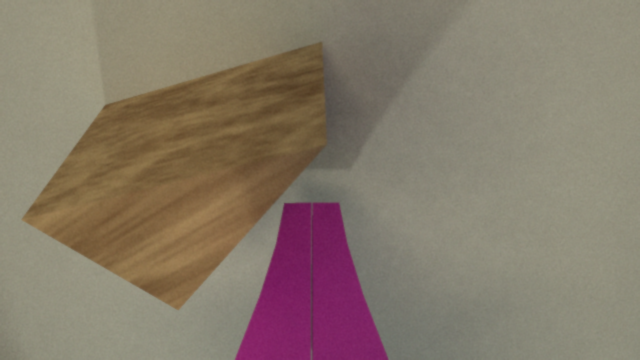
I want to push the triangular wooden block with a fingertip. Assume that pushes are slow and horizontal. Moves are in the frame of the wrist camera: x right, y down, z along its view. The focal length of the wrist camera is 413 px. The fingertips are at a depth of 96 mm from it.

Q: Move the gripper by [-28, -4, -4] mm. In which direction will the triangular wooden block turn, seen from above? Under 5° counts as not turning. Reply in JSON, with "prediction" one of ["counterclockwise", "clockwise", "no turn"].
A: {"prediction": "clockwise"}
